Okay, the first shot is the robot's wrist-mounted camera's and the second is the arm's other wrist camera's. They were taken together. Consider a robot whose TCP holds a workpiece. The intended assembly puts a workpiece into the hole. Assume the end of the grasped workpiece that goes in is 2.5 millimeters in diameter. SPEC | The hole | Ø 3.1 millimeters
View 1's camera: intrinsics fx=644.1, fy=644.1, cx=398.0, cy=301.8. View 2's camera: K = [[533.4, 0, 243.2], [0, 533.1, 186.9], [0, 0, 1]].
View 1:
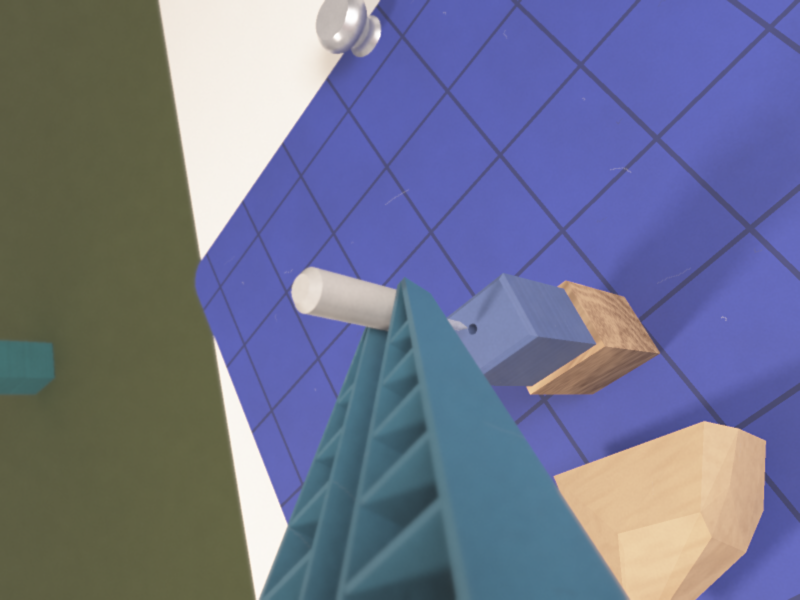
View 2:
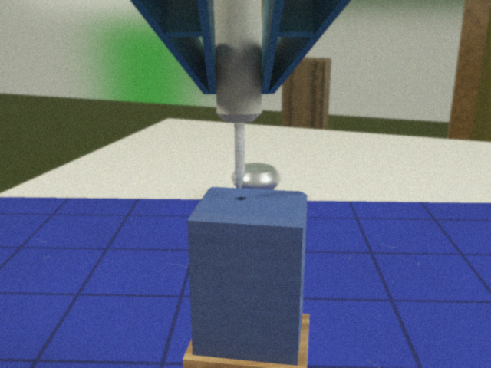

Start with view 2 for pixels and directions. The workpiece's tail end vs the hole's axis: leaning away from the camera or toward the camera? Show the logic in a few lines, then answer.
If it were straight, the workpiece would be seen about 70° from end-on
It's seen about 77° from end-on
Its tail end leans 77 - 70 = 7° away from the camera, so its leading end points toward the camera
Answer: Away
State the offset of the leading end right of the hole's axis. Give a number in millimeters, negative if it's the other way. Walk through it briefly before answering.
Leading end at (240, 188), hole at (240, 197)
Gap along the axis ≈ 2.3 mm
Pushed straight in, it lands at (240, 197)
Its miss has a component of 0.2 px left
Scale that way ≈ 4.06 px/mm
Offset = 0.2 / 4.06 = 0.0 mm
Answer: 0.0
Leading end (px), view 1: (467, 328)
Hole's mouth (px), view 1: (472, 329)
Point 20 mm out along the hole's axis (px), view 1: (428, 323)
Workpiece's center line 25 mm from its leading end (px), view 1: (405, 313)
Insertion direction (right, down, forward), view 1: [0.66, 0.11, 0.75]
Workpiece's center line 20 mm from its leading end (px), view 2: (239, 106)
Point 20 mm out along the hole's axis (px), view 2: (240, 117)
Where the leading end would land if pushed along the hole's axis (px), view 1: (471, 328)
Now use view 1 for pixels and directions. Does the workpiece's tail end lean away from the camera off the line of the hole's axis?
Yes
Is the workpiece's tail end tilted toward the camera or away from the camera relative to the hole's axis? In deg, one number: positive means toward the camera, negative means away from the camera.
-5
